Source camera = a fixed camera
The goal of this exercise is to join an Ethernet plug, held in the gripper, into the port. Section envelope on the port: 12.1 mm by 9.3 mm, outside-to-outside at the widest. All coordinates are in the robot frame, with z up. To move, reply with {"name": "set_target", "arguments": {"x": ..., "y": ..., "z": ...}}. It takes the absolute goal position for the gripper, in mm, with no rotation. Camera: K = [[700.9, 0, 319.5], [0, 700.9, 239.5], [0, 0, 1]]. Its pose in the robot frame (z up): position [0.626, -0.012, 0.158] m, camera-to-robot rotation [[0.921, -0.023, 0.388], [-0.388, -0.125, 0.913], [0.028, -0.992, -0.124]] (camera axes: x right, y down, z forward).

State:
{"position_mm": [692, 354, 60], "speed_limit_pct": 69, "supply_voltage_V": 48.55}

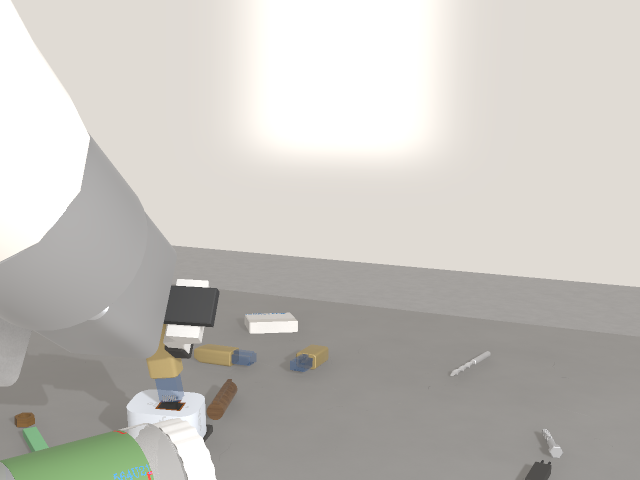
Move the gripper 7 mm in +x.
{"name": "set_target", "arguments": {"x": 699, "y": 354, "z": 60}}
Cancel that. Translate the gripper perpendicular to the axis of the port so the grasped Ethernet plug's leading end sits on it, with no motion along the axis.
{"name": "set_target", "arguments": {"x": 690, "y": 351, "z": 60}}
